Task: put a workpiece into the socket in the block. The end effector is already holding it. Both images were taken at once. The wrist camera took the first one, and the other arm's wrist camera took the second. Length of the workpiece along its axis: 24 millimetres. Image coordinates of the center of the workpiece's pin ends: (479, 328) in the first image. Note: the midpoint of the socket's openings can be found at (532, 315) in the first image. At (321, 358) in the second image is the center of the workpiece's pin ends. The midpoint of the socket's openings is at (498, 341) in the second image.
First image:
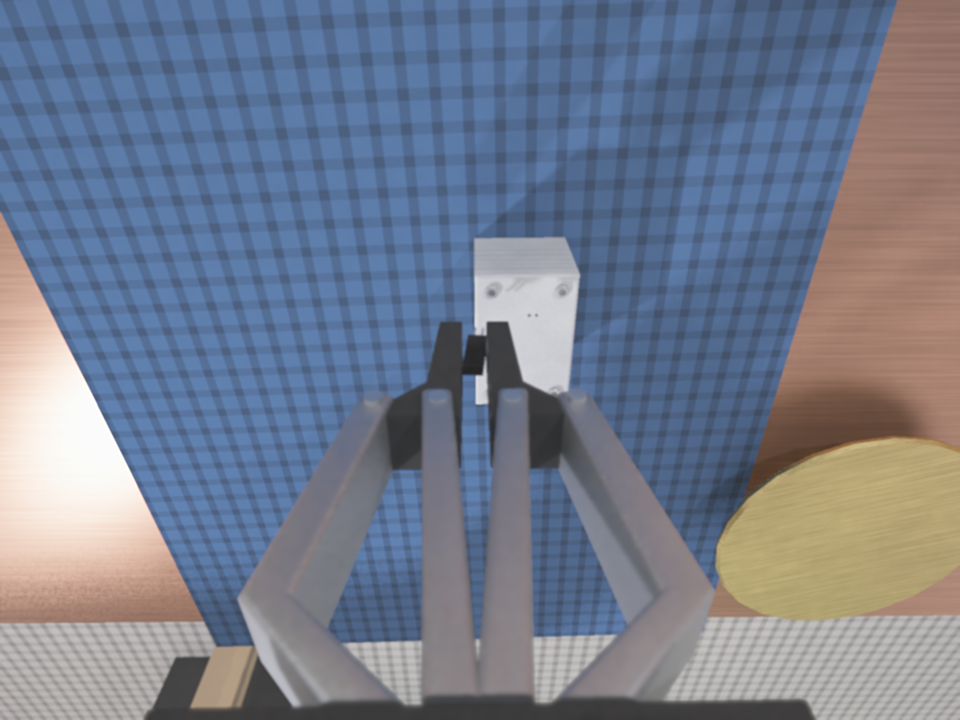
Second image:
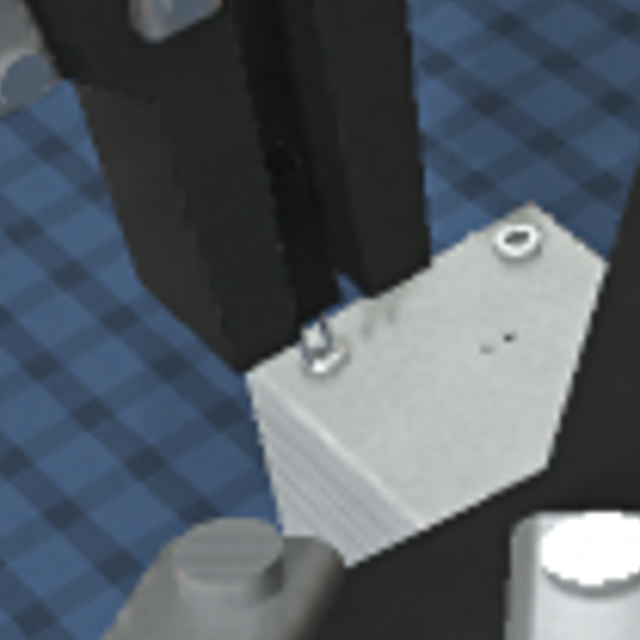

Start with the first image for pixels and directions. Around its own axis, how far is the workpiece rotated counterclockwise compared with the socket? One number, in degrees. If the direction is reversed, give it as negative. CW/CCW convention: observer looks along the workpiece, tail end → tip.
0
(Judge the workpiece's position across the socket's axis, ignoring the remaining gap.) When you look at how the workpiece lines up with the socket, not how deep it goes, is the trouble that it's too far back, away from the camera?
No
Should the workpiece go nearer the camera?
No
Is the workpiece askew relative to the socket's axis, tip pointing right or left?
right
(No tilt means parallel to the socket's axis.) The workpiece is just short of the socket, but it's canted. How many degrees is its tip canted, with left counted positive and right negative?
-5°
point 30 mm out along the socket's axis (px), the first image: (542, 363)
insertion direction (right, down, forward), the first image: [-0.01, -0.54, 0.84]
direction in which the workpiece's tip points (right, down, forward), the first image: [0.08, -0.55, 0.83]
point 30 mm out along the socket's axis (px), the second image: (460, 96)
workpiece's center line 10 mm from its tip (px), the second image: (297, 283)
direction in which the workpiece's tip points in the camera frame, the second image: [0.06, 0.66, 0.75]
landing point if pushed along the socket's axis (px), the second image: (337, 432)
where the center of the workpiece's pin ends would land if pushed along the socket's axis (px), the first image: (479, 314)
